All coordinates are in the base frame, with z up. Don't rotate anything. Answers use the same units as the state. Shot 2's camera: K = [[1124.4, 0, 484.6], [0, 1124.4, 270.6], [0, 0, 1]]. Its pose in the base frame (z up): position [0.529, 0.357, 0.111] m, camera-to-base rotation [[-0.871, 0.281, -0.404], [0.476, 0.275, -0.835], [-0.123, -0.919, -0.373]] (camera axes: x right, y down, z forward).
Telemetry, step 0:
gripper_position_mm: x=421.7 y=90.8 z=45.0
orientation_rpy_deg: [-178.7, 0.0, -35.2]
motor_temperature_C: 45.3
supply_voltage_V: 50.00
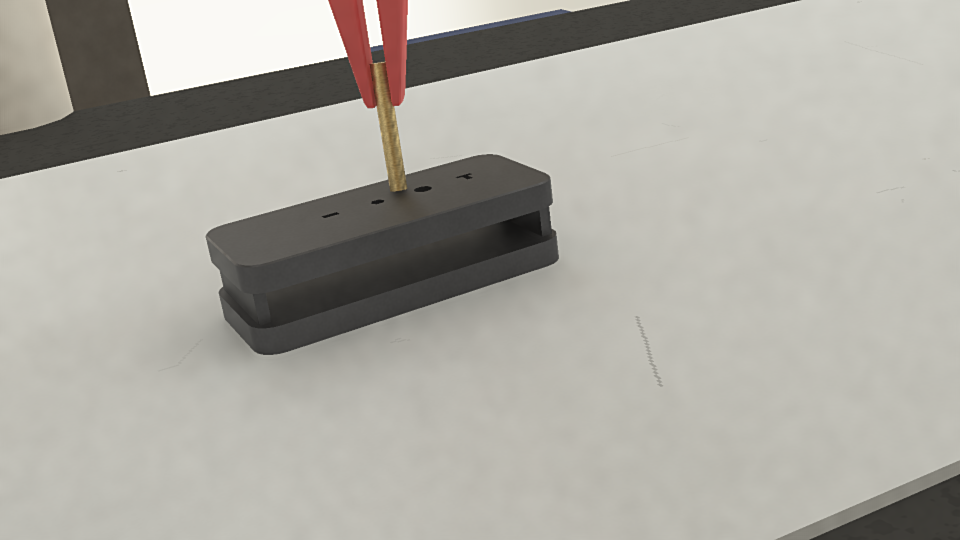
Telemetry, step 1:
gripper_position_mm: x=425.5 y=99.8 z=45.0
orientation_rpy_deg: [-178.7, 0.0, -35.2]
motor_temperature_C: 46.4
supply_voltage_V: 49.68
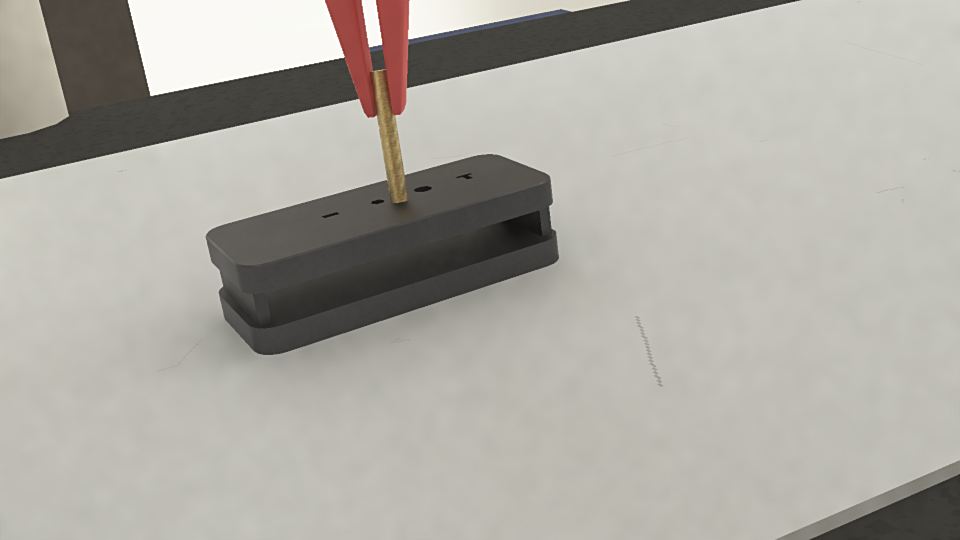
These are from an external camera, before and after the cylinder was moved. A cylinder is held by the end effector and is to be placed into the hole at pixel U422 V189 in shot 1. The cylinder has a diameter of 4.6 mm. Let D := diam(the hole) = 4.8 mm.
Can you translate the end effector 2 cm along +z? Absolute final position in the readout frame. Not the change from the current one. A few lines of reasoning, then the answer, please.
Now at x=425.5 y=99.8 z=45.0
Move by x=0.0 y=0.0 z=20.0
x: 425.5 + 0.0 = 425.5
y: 99.8 + 0.0 = 99.8
z: 45.0 + 20.0 = 65.0
=> x=425.5 y=99.8 z=65.0
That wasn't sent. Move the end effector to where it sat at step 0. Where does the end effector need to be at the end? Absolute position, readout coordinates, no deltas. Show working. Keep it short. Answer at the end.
Now at x=425.5 y=99.8 z=45.0
Move by x=-3.8 y=-9.0 z=0.0
x: 425.5 - 3.8 = 421.7
y: 99.8 - 9.0 = 90.8
z: 45.0 + 0.0 = 45.0
=> x=421.7 y=90.8 z=45.0
